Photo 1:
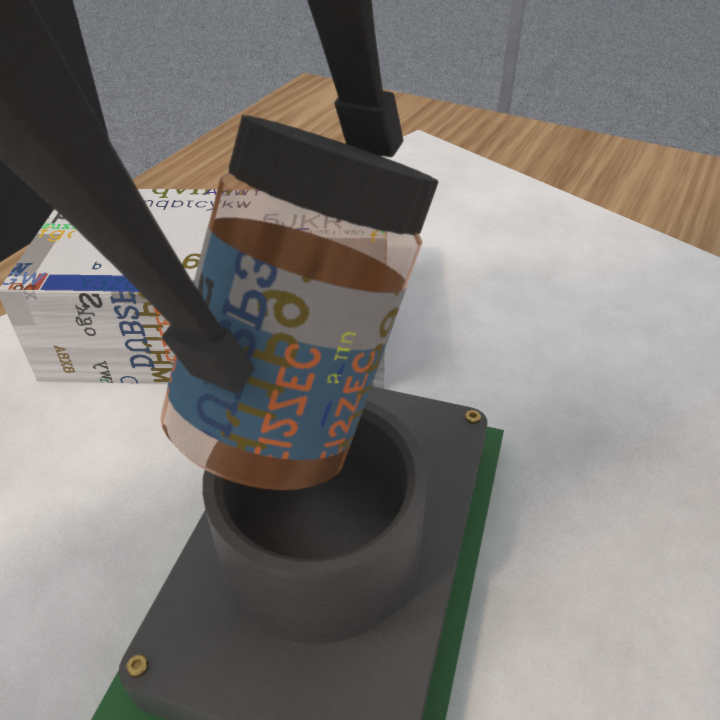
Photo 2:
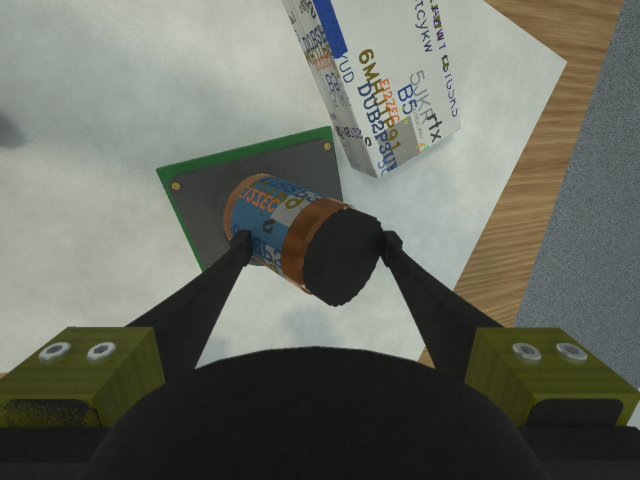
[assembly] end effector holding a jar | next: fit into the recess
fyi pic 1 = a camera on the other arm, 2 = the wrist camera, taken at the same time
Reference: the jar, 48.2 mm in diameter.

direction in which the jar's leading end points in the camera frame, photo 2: [-0.73, -0.37, 0.58]
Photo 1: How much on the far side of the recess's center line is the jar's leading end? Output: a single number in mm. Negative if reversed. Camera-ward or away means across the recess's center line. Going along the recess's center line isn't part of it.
+4.5
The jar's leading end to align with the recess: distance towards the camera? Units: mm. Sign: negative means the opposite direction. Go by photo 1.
+4.5
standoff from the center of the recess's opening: 11.1 mm
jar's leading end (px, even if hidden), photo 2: [256, 212]
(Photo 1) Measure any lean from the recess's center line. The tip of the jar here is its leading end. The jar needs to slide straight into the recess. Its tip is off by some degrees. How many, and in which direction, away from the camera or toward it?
19 degrees, toward the camera.
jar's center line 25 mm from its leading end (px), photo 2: [283, 225]
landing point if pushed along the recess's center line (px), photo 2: [254, 206]
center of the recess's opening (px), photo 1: [315, 472]
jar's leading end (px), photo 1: [253, 439]
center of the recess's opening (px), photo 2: [265, 226]
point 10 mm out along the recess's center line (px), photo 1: [313, 447]
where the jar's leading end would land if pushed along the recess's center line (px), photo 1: [257, 466]
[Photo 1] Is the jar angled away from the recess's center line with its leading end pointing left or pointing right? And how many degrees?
22° left
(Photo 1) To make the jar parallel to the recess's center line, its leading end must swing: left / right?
right
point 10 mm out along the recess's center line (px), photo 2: [267, 231]
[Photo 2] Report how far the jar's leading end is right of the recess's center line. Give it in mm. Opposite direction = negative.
-1.2
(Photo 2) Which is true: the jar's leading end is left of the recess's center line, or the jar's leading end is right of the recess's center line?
left
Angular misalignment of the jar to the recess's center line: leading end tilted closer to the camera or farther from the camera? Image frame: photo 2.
closer
